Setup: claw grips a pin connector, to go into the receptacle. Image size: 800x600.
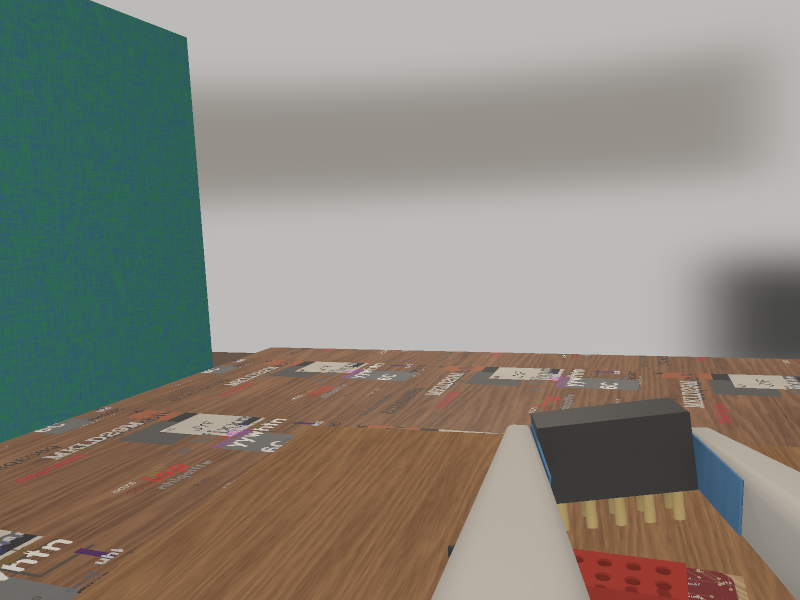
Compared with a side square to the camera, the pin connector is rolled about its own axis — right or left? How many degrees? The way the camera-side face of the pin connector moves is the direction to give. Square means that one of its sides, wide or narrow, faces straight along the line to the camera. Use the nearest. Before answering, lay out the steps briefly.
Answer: Across its lower end, its midline runs from [556, 523] to [680, 511]
Square to the camera, that would run from [556, 519] to [683, 516]
So it's rolled about 10° right
So: right, 10°
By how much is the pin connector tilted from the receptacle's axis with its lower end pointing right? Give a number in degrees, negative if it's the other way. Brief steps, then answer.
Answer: Lower end at [618, 517]
30 mm back along its center line: [605, 416]
If it were straight, that would be at [617, 416]
The difference has a component of 11.2 px left
At about 3.7 px/mm, that's 11.2 / 3.7 = 3.0 mm
Its rear end leans asin(3.0 / 30) = 6° that way, so its lower end points right
So: +6
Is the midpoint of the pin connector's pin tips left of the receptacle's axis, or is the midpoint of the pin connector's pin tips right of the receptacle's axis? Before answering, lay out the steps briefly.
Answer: Lower end at [618, 517], receptacle at [603, 569]
Gap along the axis ≈ 14.3 mm
Pushed straight in, it lands at [618, 564]
Its miss has a component of 15.0 px right
Scale that way ≈ 3.65 px/mm
Offset = 15.0 / 3.65 = 4.1 mm
So: right
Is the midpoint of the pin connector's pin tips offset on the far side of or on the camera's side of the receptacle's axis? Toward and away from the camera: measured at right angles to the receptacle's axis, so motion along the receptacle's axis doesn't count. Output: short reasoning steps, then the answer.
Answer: Lower end at [618, 517], receptacle at [603, 569]
Gap along the axis ≈ 14.3 mm
Pushed straight in, it lands at [618, 564]
Its miss has a component of 6.2 px away from the camera
Scale that way ≈ 1.74 px/mm
Offset = 6.2 / 1.74 = 3.6 mm
So: far side
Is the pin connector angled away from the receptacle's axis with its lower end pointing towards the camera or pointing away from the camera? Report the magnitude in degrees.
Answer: 0°
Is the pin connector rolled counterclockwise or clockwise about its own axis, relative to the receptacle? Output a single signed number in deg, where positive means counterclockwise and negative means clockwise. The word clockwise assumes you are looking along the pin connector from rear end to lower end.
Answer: +16
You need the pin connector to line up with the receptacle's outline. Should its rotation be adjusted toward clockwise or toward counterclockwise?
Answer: It should be adjusted toward clockwise.
